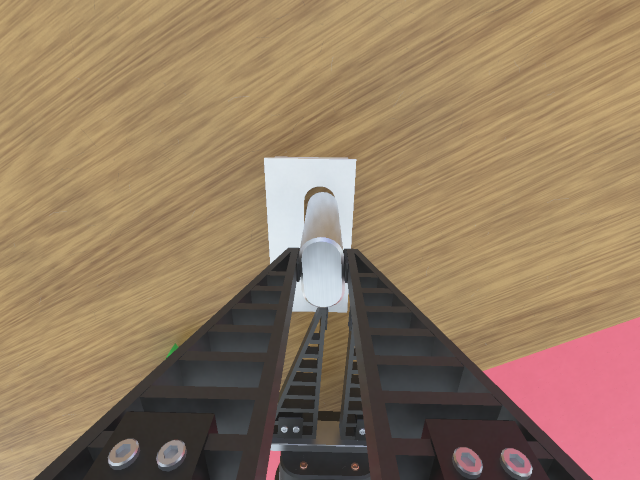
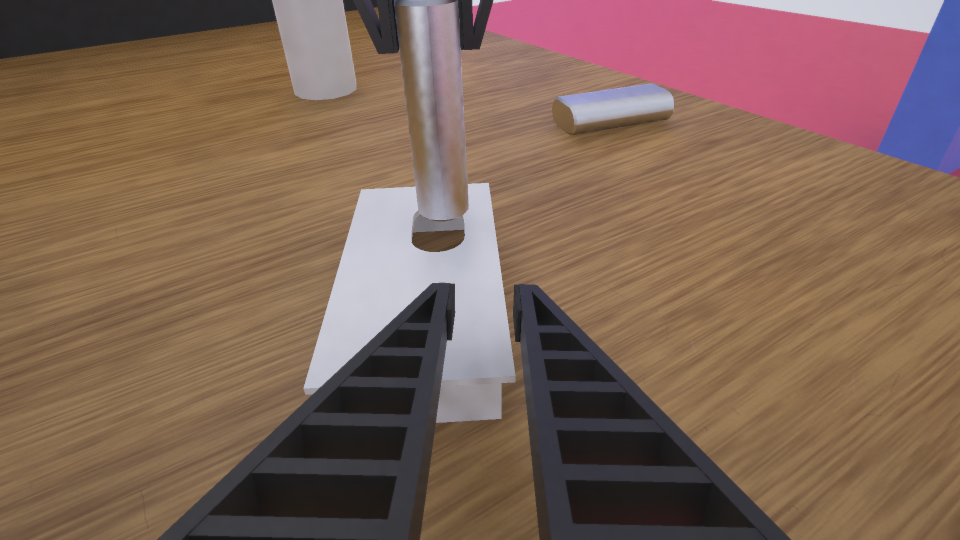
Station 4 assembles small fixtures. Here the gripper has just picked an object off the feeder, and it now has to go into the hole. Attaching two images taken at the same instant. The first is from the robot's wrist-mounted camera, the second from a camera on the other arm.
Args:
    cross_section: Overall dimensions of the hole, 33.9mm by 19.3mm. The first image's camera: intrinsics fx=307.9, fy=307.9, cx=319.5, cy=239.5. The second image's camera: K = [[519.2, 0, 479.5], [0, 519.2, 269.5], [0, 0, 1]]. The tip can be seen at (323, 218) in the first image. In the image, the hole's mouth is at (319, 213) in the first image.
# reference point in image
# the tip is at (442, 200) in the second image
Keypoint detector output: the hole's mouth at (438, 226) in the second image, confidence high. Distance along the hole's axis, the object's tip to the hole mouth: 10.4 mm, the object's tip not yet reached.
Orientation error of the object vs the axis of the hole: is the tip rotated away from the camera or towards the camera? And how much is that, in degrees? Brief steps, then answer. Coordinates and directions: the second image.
If it were straight, the object would be seen about 62° from end-on
It's seen about 62° from end-on
Its rear end leans 62 - 62 = 0°
Final answer: 0 deg
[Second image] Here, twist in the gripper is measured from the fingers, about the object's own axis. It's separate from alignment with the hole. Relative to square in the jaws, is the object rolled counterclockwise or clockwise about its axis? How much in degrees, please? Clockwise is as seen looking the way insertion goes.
4 deg counterclockwise
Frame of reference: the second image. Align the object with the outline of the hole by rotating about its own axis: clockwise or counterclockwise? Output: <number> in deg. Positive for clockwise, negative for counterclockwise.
4
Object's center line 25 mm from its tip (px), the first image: (323, 234)
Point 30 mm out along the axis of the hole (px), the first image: (318, 231)
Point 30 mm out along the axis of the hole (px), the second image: (431, 149)
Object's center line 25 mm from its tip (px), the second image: (436, 133)
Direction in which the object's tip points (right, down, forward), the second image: [0.03, 0.81, 0.59]
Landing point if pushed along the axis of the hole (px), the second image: (444, 225)
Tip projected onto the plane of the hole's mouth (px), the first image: (323, 212)
